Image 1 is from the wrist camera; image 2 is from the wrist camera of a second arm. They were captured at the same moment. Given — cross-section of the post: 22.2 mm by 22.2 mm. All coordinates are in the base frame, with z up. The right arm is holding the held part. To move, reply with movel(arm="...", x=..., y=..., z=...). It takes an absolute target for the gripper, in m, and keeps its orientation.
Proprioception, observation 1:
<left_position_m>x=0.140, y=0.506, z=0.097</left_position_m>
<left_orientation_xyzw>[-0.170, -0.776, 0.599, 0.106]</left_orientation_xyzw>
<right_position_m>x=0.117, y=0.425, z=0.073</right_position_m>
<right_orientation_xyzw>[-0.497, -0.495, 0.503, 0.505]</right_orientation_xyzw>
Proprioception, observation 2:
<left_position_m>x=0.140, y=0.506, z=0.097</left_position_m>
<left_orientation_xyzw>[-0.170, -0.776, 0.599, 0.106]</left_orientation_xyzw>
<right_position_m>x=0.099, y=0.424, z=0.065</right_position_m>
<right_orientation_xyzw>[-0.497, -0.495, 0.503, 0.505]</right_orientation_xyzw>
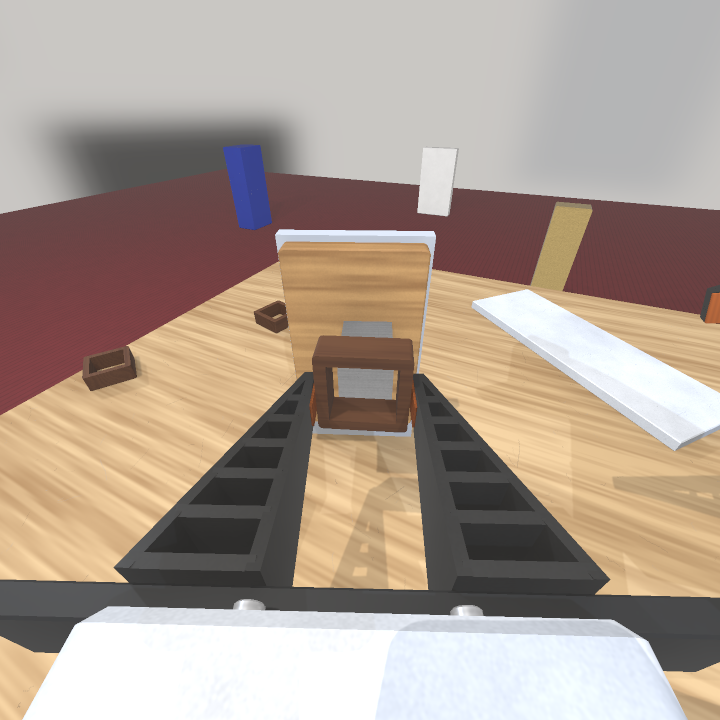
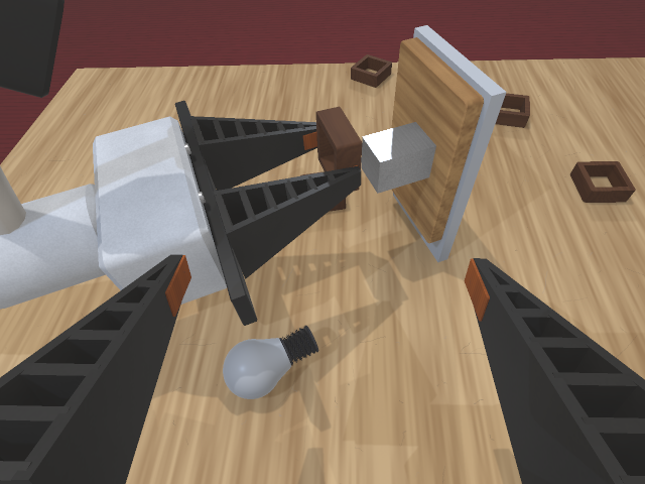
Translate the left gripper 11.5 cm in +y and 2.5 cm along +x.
movel(arm="left", x=0.165, y=0.621, z=0.097)
